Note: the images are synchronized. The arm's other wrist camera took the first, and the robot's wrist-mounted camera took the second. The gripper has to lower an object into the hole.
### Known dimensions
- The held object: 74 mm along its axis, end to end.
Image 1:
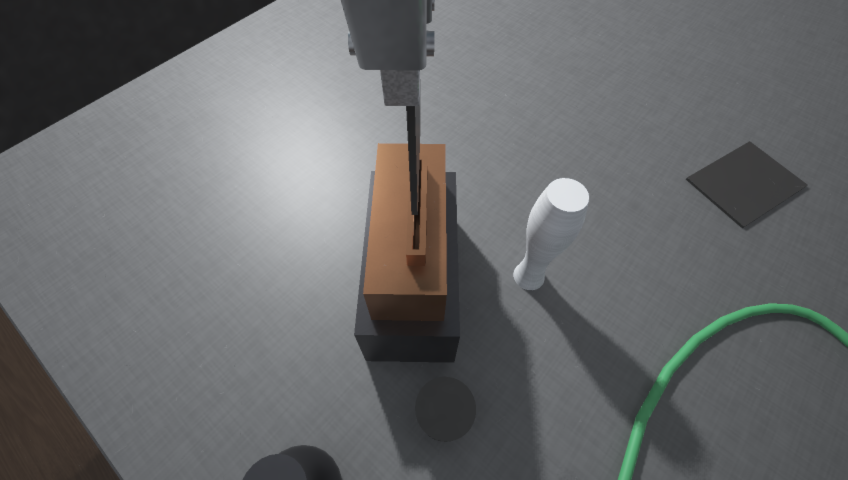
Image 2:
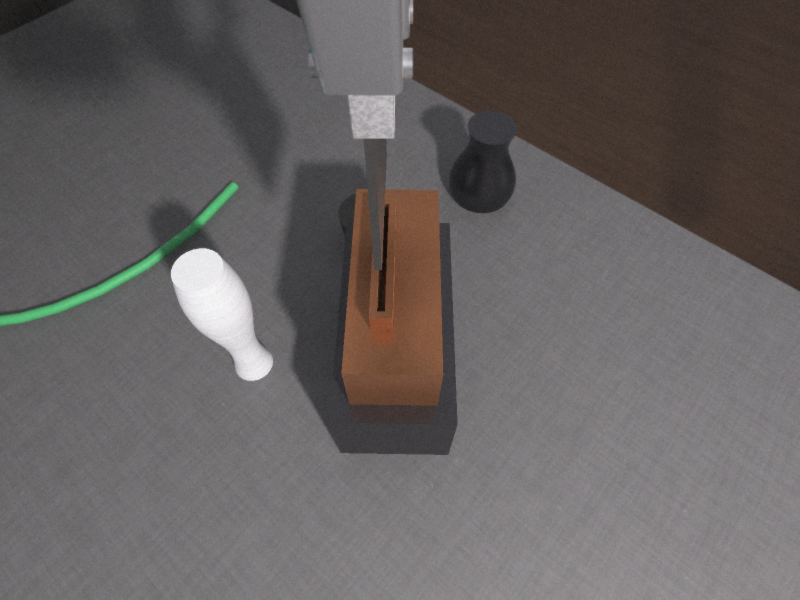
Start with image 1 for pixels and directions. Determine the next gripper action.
It's lined up and straight, so push it straight in.
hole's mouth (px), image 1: (417, 201)
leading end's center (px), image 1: (416, 164)
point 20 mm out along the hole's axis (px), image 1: (416, 175)
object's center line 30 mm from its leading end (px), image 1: (415, 111)
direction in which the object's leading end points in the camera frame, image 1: [0.00, 0.51, 0.86]
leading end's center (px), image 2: (381, 208)
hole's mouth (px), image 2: (383, 253)
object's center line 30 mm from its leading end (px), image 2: (377, 144)
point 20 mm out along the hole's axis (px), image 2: (381, 221)
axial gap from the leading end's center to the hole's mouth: 0.0273 m
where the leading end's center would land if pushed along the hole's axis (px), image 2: (383, 253)
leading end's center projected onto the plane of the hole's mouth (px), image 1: (417, 201)
